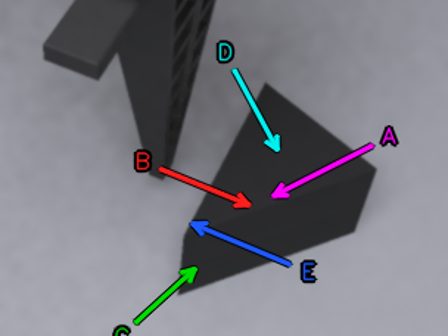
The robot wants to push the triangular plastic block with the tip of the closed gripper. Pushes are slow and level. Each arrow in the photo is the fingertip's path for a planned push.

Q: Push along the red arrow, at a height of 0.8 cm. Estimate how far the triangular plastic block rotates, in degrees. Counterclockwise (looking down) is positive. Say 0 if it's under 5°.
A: 0
